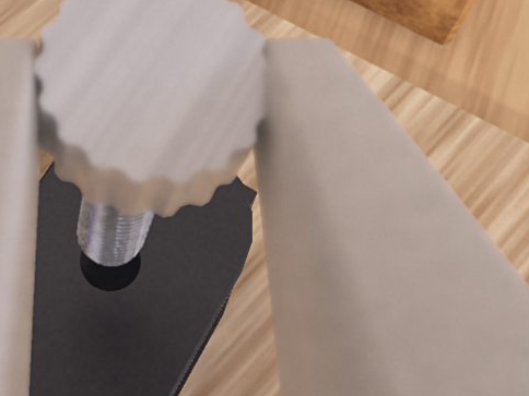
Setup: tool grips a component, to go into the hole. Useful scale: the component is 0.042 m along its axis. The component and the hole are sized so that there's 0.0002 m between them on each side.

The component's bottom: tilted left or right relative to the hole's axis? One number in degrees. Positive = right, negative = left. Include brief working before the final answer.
Bottom at (110,234)
30 mm back along its center line: (138,131)
If it were straight, that would be at (111,129)
The difference has a component of 26.7 px right
At about 11.07 px/mm, that's 26.7 / 11.07 = 2.4 mm
Its tail end leans asin(2.4 / 30) = 5° that way, so its bottom points left
Answer: -5
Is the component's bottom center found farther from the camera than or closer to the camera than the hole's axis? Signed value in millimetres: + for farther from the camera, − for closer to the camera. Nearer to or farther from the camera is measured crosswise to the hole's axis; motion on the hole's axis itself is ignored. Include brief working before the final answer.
Bottom at (110,234), hole at (110,260)
Gap along the axis ≈ 19.6 mm
Pushed straight in, it lands at (109,280)
Its miss has a component of 19.6 px closer to the camera
Scale that way ≈ 7.28 px/mm
Offset = 19.6 / 7.28 = 2.7 mm
Answer: -2.7
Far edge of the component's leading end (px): (110,203)
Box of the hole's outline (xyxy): [79, 231, 140, 291]
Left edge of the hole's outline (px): (79,260)
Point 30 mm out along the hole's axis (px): (111,180)
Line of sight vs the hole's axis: 17°
